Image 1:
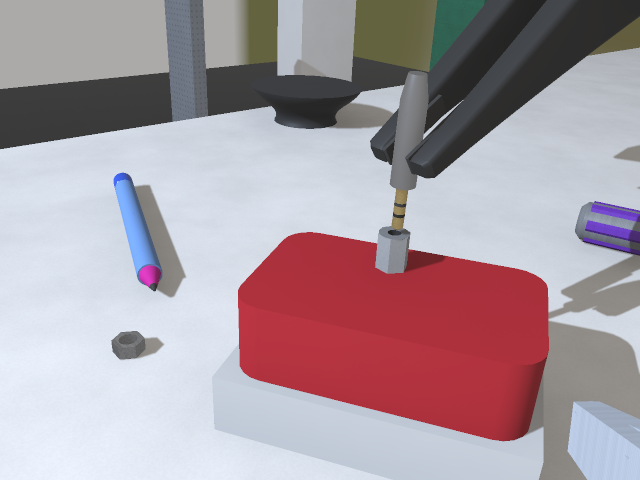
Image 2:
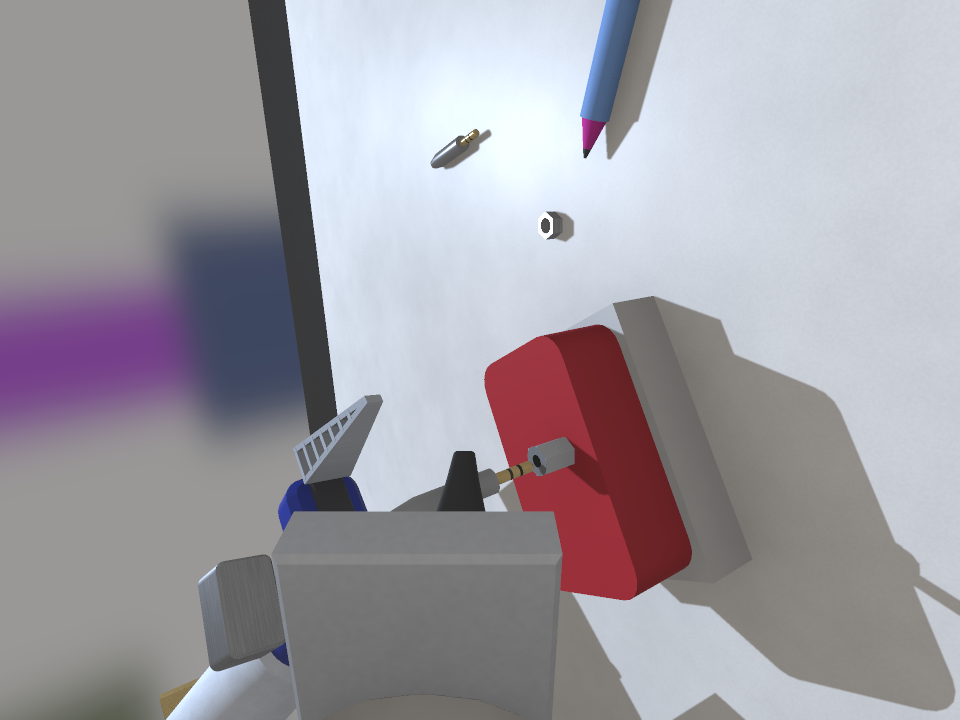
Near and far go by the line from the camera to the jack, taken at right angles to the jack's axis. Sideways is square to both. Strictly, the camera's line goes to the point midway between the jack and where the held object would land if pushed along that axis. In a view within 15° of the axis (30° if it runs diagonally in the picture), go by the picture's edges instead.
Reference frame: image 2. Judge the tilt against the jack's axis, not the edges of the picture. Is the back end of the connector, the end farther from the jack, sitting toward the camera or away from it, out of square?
Away from it

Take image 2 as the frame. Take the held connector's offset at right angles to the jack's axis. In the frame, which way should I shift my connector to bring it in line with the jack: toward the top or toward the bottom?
top

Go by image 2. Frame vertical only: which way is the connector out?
Toward the bottom

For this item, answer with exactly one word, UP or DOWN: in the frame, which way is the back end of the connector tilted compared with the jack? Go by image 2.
DOWN

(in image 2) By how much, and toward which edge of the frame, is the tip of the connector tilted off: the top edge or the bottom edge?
2° toward the top edge

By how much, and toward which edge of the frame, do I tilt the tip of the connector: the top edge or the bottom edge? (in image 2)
2° toward the bottom edge
